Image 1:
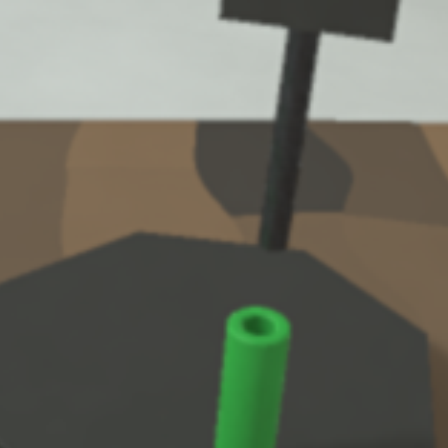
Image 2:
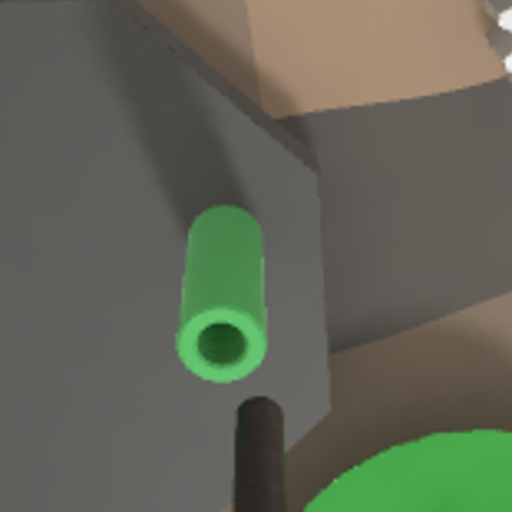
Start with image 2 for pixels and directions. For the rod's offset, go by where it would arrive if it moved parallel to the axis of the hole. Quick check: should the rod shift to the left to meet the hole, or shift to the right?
It should shift to the left.
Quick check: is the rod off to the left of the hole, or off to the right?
It's off to the right.
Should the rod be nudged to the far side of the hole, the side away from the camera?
Yes
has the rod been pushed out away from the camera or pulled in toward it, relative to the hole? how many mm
pulled in toward the camera, 1 mm
